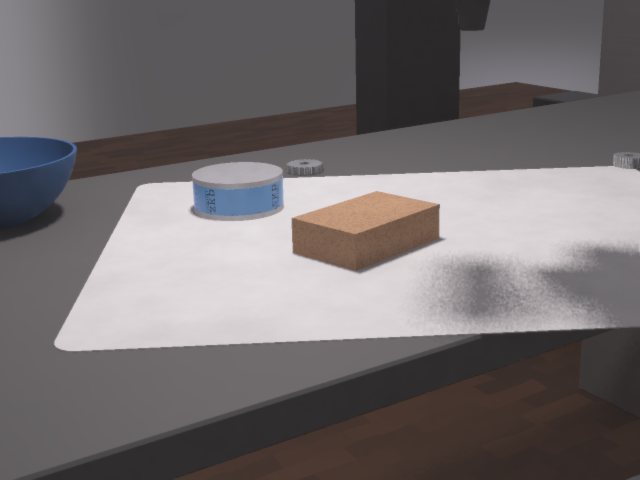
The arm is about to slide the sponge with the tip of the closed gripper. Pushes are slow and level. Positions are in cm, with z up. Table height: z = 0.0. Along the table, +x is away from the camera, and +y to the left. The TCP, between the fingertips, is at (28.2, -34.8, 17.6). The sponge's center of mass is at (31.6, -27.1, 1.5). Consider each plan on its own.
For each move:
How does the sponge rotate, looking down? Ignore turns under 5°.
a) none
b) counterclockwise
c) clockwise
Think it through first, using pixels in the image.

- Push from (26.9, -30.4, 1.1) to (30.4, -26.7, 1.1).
Center of mass: (367, 228)
Path: (412, 249) to (362, 236)
Looking along the push, its line passes 1.1 cm left of the center of mass.
Pushing on the left turns it clockwise.
Answer: c

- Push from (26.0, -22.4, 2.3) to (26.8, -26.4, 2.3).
Center of mass: (367, 228)
Path: (309, 241) to (361, 237)
Looking along the push, its line passes 4.6 cm right of the center of mass.
Pushing on the right turns it counterclockwise.
Answer: b
